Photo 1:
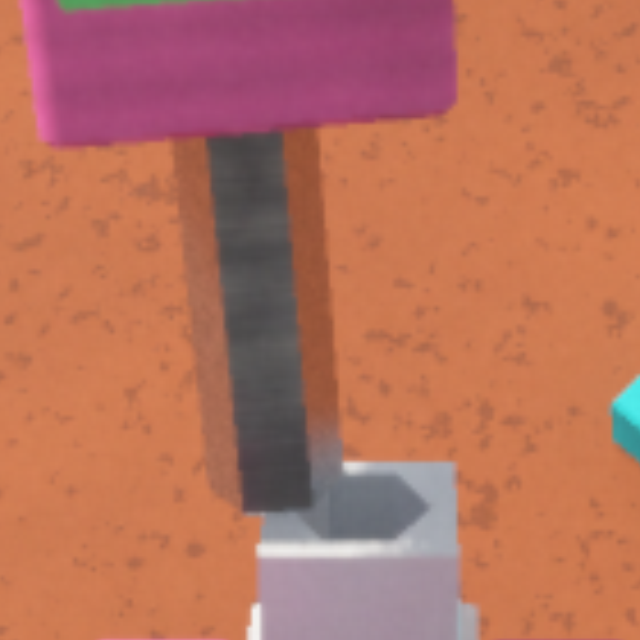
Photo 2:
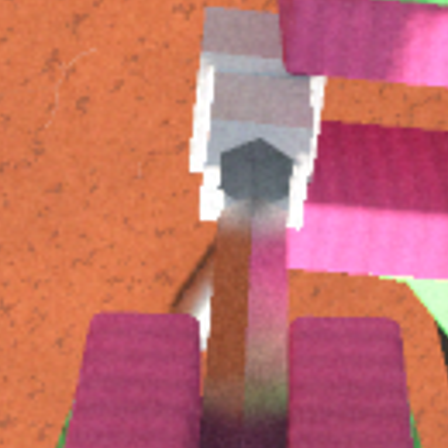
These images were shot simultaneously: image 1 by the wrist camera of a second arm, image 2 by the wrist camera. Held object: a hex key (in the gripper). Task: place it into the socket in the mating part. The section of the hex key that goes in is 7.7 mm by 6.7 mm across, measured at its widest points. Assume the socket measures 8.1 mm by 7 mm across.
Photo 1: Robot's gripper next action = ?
Swing the hex key's tail end 3 deg to the right, pivoting on its tip. Turn it 6 deg clockwise, as seen from its tail end. Move the hex key 4.7 mm to the right. Then guide it straight in.
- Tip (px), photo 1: [276, 486]
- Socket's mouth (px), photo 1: [360, 506]
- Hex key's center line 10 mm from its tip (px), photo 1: [262, 327]
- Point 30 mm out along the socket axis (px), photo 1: [354, 2]
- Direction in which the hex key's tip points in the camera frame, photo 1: [0.05, 0.93, 0.36]
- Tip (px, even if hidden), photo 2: [253, 225]
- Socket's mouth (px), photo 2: [255, 174]
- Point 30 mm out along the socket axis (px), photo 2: [251, 374]
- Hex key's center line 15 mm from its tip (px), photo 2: [249, 326]
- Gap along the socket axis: 1.5 mm
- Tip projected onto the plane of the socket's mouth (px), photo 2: [253, 217]
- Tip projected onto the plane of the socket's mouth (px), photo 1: [277, 509]
